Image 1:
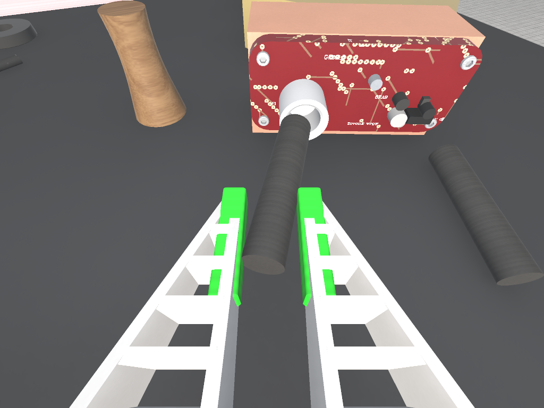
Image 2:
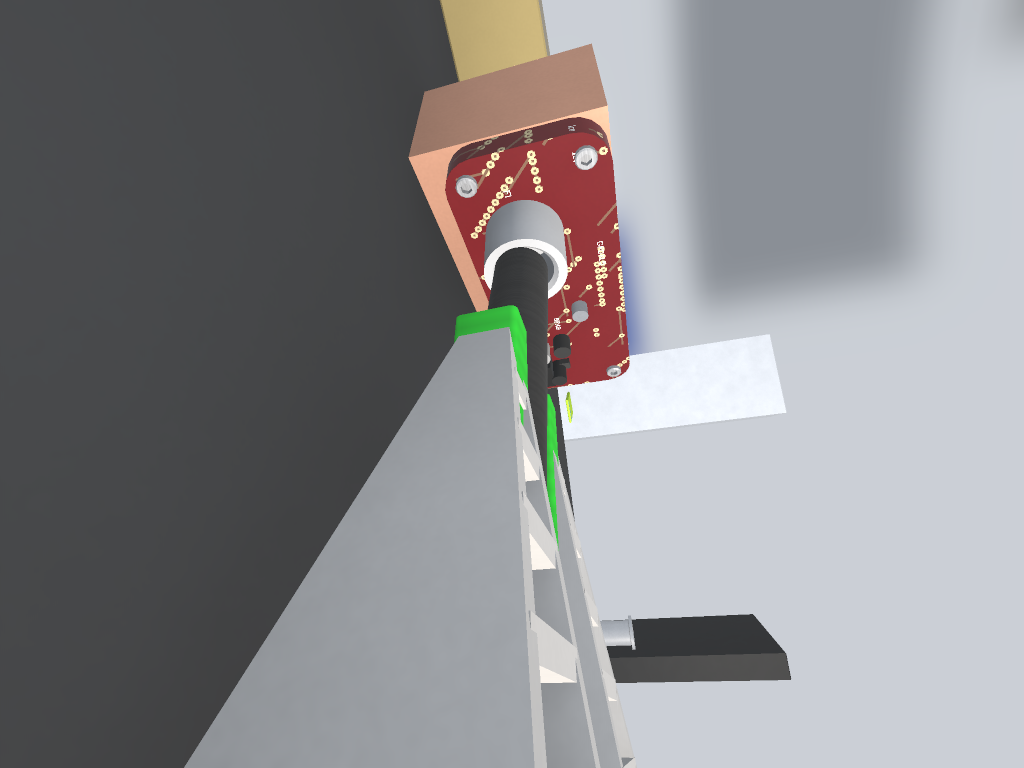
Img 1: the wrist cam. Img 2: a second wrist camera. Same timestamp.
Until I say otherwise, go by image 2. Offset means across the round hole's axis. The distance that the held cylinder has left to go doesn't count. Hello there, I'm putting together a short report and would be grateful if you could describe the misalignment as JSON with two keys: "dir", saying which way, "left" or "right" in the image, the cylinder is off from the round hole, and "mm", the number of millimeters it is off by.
{"dir": "left", "mm": 1.0}

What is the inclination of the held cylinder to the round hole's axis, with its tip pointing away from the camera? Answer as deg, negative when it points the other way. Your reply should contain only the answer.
11

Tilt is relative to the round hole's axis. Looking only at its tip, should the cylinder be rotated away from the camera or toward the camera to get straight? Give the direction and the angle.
Toward the camera, 11°

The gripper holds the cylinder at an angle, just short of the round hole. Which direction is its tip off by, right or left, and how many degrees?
Right, 3 degrees

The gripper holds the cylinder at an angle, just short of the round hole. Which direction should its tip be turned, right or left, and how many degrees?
Left, 3 degrees

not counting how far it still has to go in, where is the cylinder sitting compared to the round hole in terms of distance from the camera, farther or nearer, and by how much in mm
nearer, 3.3 mm

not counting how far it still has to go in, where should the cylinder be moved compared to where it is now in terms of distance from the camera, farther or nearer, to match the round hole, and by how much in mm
farther, 3.3 mm
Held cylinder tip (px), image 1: [295, 127]
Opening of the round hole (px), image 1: [303, 121]
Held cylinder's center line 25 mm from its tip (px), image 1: [283, 175]
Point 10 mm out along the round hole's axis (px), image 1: [305, 138]
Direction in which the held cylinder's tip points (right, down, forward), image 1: [0.20, -0.80, 0.57]
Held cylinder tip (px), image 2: [521, 272]
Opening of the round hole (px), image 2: [525, 273]
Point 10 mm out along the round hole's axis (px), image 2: [526, 305]
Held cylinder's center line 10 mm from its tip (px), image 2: [518, 297]
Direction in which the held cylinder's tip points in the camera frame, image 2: [0.06, -0.68, 0.73]
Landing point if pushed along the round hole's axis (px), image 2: [521, 262]
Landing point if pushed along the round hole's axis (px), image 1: [295, 122]
